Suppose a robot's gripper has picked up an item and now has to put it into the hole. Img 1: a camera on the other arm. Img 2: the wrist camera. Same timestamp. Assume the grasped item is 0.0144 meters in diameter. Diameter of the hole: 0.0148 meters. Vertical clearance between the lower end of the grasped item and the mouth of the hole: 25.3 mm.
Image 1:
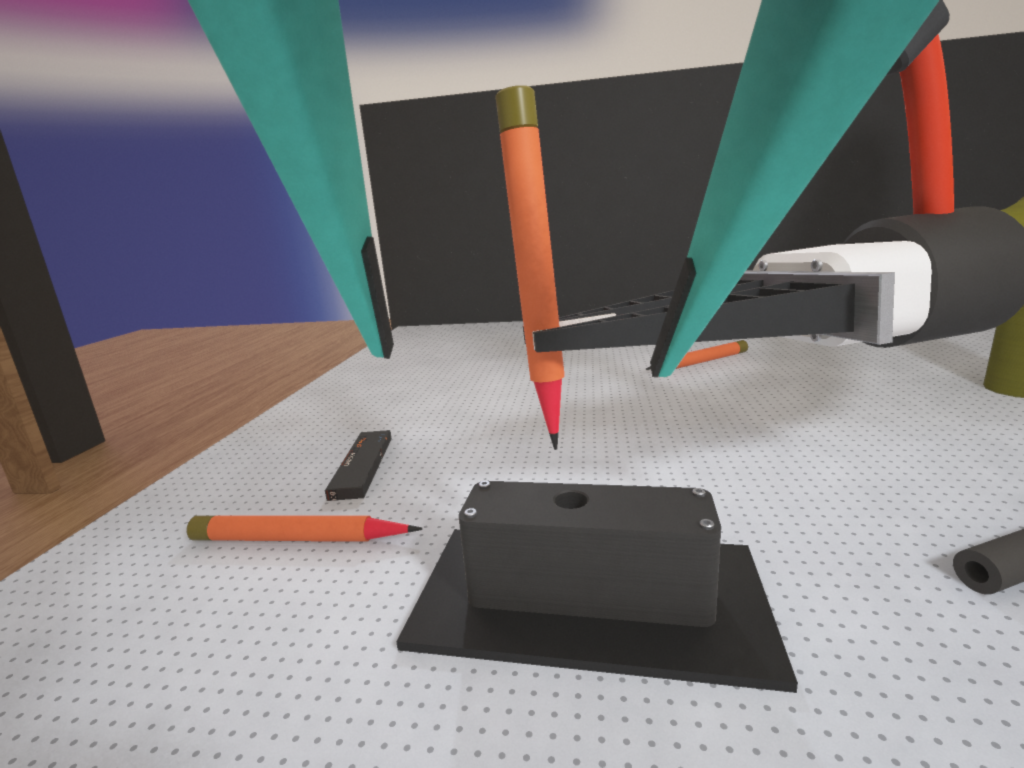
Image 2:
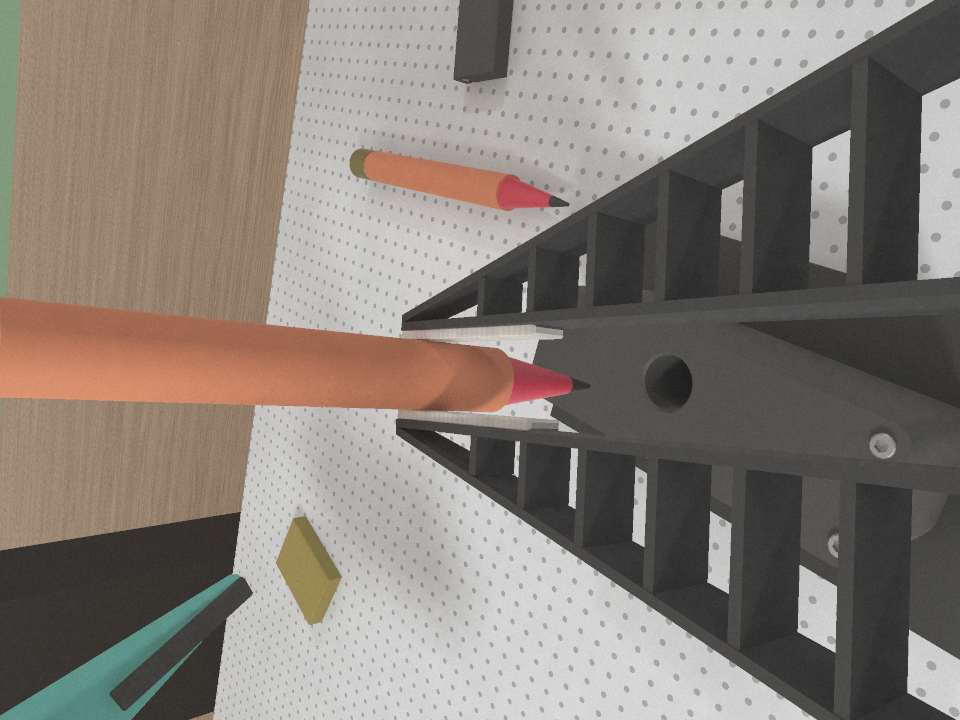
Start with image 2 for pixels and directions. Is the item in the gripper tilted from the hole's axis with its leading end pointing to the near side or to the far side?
near side
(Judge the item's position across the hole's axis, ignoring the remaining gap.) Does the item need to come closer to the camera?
Yes.
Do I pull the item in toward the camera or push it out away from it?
Pull it in toward the camera, 5.8 mm.
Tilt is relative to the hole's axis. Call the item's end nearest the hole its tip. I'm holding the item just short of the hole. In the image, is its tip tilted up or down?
Down
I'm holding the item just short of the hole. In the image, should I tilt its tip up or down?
Up
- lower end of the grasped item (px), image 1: (555, 449)
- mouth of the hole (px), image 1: (570, 499)
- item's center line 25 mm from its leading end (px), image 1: (549, 393)
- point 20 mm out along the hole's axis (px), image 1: (569, 458)
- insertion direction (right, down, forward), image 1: [0.07, 0.95, 0.31]
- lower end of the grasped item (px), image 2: (588, 386)
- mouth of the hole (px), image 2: (666, 382)
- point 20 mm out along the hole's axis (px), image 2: (620, 385)
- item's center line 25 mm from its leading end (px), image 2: (514, 381)
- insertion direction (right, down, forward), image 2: [0.73, -0.02, 0.68]
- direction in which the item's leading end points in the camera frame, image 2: [0.76, 0.07, 0.65]
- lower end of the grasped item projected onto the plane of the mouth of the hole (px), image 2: (648, 382)
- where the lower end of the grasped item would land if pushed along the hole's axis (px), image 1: (558, 501)
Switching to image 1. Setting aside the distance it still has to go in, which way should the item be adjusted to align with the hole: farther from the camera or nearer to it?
Farther
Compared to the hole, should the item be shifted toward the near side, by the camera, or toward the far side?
Toward the far side, 1.5 mm.
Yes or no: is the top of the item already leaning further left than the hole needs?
yes
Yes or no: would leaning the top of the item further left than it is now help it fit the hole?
no
